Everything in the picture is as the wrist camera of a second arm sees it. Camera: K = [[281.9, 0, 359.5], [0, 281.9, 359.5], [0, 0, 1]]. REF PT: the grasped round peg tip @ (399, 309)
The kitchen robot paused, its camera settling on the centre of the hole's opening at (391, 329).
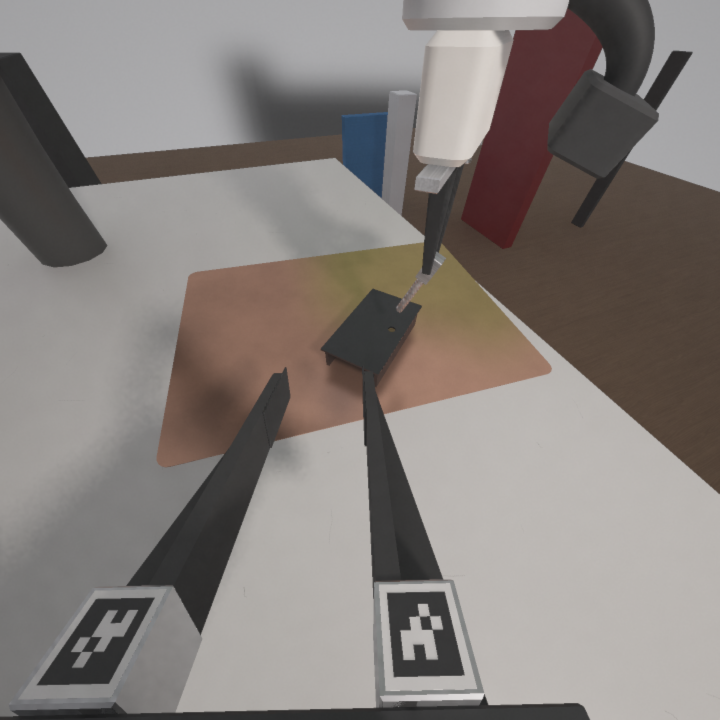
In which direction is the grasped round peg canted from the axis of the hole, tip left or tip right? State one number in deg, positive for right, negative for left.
-20.3

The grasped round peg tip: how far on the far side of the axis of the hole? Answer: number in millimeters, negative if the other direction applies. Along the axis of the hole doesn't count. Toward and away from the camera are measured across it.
2.2

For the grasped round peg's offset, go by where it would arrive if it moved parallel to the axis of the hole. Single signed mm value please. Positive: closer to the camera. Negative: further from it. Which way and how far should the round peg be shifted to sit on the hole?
2.2

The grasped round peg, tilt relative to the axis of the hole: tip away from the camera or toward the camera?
away

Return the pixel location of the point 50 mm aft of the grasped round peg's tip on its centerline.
(430, 267)

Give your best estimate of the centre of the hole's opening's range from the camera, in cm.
26.6 cm

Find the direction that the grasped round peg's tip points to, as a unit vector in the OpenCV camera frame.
[-0.34, 0.46, 0.82]

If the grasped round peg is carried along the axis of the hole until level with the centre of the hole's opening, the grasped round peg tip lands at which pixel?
(395, 328)

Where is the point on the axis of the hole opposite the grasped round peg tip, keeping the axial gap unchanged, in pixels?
(394, 310)

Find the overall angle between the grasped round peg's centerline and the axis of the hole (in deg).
21.3°
